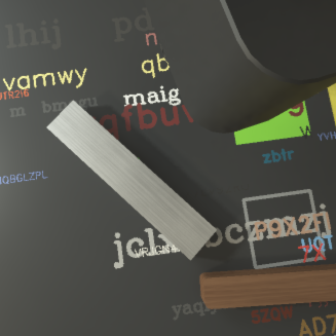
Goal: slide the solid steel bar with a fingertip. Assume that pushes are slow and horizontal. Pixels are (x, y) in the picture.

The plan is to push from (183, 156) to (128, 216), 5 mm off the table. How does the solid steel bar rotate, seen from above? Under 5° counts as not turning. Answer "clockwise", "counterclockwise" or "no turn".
clockwise
